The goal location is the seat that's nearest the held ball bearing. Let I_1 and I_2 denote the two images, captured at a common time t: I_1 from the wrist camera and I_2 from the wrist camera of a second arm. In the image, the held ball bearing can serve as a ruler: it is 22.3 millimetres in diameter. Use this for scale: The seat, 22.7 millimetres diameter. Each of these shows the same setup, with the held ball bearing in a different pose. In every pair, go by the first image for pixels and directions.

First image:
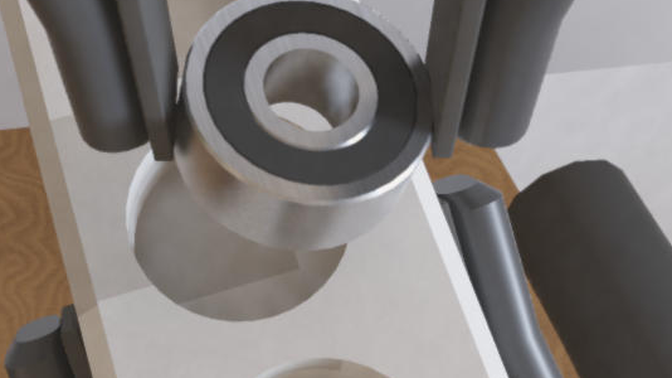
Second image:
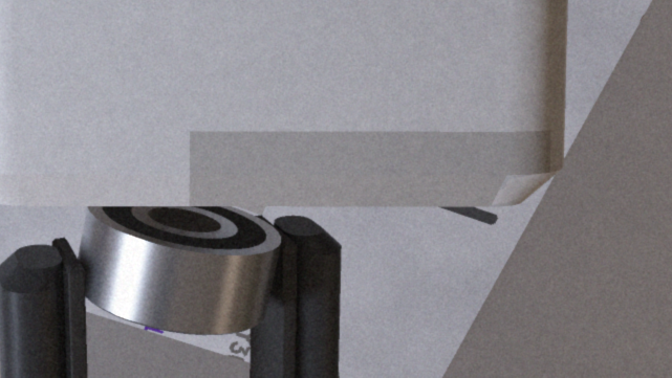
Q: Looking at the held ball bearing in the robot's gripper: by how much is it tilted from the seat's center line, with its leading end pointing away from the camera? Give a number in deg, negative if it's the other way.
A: -7

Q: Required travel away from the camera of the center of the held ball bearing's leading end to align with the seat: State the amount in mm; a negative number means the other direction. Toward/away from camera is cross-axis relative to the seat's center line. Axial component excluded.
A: -2.9

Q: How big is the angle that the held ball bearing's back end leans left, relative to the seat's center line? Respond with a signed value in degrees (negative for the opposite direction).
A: -9

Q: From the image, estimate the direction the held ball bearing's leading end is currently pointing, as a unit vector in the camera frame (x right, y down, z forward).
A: [-0.14, 0.50, 0.85]

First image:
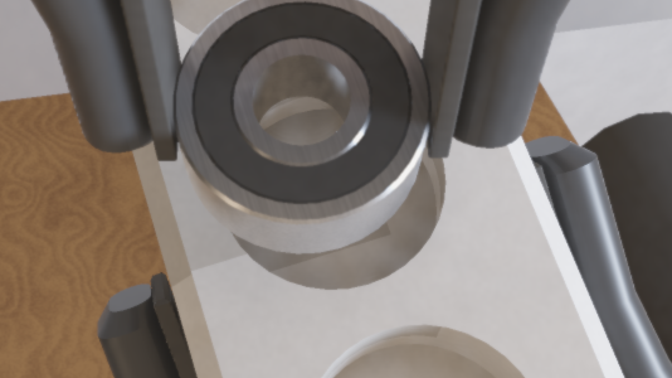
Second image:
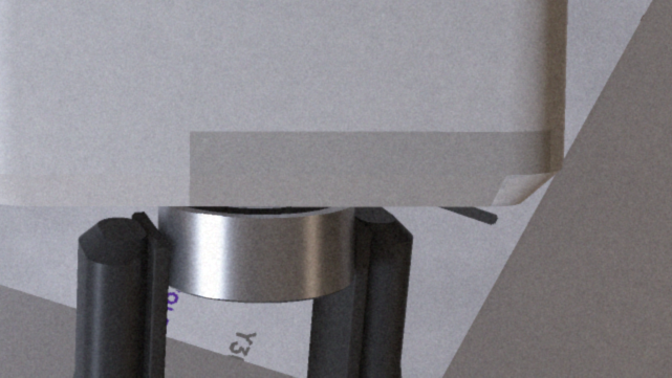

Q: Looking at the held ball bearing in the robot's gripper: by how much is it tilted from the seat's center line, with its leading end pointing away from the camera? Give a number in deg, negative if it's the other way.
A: 0

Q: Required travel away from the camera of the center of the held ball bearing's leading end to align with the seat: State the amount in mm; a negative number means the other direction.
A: -0.7

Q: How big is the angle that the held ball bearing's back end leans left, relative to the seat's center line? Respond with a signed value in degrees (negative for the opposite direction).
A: 0

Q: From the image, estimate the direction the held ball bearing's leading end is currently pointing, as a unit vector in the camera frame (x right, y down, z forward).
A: [0.06, 0.36, 0.93]

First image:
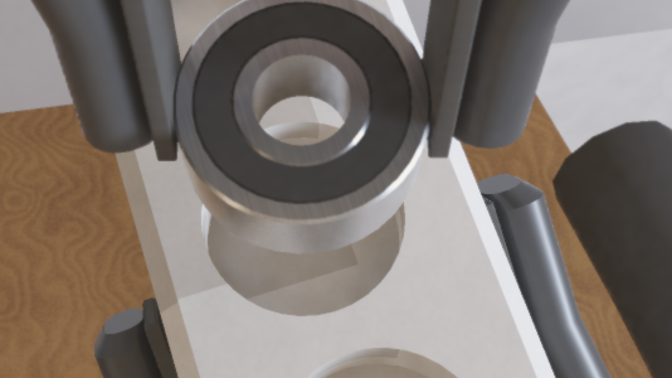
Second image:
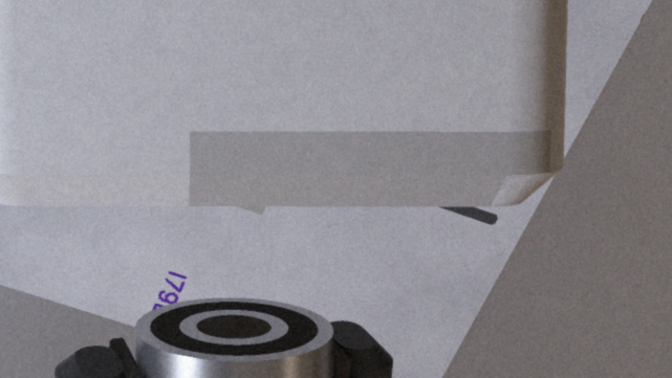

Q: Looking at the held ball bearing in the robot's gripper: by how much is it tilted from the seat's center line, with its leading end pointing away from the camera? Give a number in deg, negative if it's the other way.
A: 0

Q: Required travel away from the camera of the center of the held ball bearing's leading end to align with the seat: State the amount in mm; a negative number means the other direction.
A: 0.0

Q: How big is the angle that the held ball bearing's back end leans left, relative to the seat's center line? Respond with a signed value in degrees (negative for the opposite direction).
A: 0

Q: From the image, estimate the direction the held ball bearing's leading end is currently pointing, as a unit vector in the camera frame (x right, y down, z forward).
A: [0.06, 0.36, 0.93]

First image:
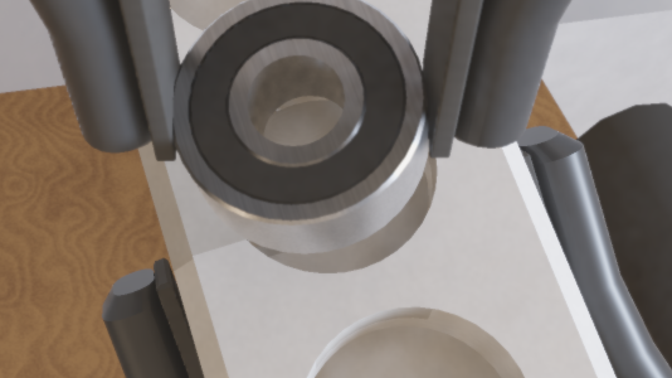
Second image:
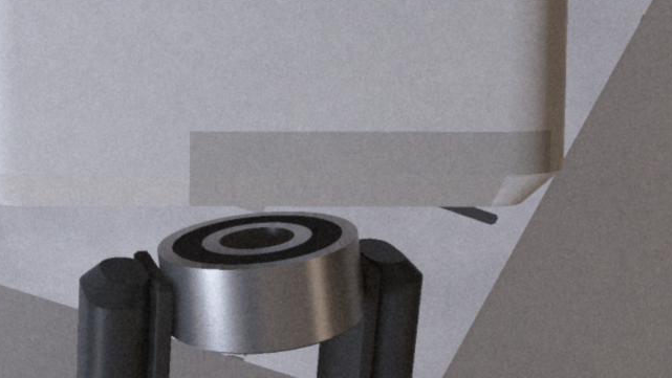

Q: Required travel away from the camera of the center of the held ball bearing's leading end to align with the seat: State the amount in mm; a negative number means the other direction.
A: 1.9

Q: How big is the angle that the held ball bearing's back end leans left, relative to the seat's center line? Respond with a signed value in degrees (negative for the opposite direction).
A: 7

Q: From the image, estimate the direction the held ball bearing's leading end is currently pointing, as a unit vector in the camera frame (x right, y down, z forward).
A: [0.18, 0.36, 0.92]
